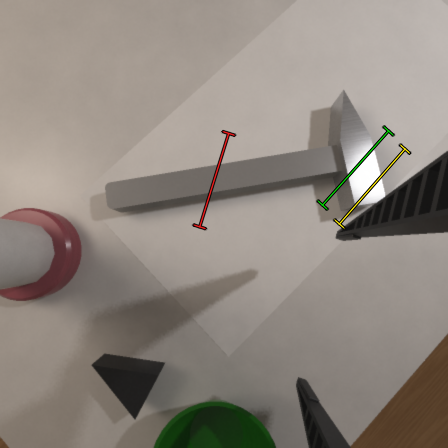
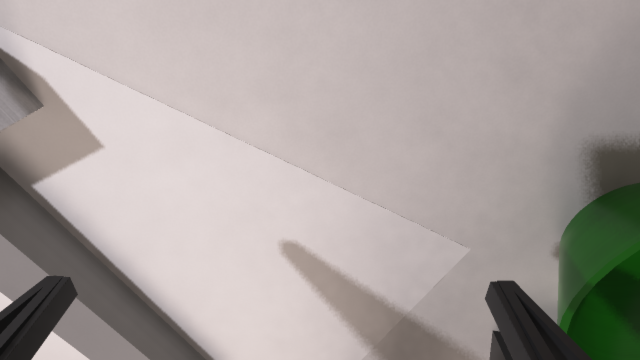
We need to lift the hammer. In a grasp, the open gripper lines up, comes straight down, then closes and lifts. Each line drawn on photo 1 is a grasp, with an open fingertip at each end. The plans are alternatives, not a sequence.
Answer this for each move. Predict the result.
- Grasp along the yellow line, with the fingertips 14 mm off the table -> It slips out as the fingers close.
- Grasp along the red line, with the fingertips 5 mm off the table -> It swings in the fingers, since they grip too far from its center of mass.
